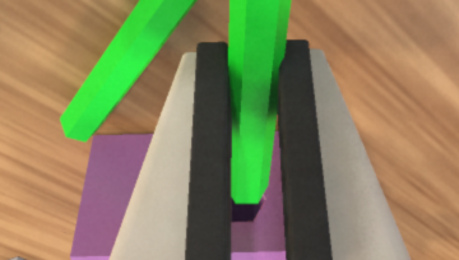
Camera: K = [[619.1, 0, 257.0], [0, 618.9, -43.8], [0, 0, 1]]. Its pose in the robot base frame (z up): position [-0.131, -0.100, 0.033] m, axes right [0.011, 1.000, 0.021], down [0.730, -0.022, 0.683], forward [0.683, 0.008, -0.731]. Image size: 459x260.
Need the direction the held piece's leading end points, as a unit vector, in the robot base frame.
[1.00, -0.06, 0.00]
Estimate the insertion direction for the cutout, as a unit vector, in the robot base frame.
[1.00, 0.00, 0.00]
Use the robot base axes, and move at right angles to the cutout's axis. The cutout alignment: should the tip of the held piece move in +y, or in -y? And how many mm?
-y, 1.4 mm
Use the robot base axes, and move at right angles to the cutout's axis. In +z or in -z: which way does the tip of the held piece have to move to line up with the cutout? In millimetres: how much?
-z, 0.5 mm
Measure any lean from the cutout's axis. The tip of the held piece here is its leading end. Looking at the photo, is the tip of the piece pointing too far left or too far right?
It's pointing too far left.
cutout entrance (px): [240, 200]
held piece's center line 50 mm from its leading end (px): [257, 35]
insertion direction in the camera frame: [0.01, 0.73, 0.68]
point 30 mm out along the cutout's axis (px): [236, 126]
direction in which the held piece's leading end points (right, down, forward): [-0.05, 0.73, 0.68]
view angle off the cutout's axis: 26°
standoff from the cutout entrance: 7.2 mm
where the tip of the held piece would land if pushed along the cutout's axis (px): [247, 202]
